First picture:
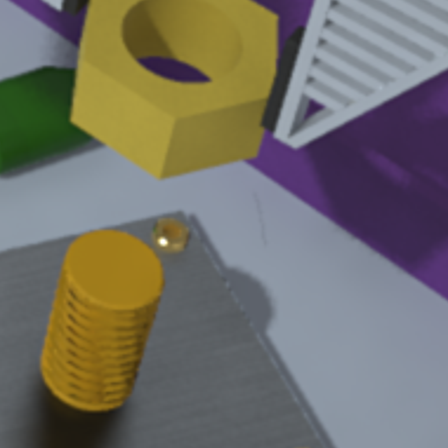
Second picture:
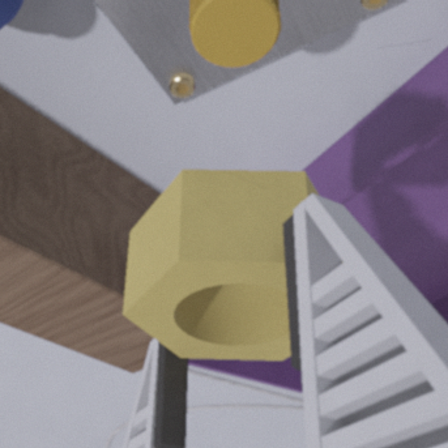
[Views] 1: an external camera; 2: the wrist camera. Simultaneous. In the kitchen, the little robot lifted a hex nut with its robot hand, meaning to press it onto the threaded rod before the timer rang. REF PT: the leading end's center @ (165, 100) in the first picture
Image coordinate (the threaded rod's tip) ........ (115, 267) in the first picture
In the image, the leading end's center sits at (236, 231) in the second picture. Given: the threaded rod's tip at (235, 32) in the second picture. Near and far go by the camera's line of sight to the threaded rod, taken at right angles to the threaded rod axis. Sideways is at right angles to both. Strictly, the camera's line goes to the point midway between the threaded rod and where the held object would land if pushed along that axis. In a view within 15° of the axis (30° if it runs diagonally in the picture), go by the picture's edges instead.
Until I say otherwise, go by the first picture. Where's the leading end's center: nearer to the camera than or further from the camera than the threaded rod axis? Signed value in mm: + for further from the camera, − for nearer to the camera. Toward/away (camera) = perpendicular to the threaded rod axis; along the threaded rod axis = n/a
-2
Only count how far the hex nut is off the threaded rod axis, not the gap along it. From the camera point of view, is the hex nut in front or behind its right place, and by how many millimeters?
In front, 2 mm
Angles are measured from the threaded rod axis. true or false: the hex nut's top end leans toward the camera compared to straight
true
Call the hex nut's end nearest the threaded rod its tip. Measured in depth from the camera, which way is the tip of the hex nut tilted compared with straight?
Away from the camera
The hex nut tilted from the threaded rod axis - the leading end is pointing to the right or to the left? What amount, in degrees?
Right, 1°
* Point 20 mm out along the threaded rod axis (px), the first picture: (136, 186)
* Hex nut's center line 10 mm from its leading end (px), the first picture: (177, 54)
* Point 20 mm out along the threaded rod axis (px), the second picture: (240, 116)
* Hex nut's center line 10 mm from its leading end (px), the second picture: (237, 293)
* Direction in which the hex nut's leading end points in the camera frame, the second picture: [0.03, -0.87, 0.50]
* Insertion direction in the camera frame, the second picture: [0.00, -0.88, 0.48]
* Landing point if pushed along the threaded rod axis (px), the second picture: (225, 35)
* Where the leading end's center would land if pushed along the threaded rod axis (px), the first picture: (117, 276)
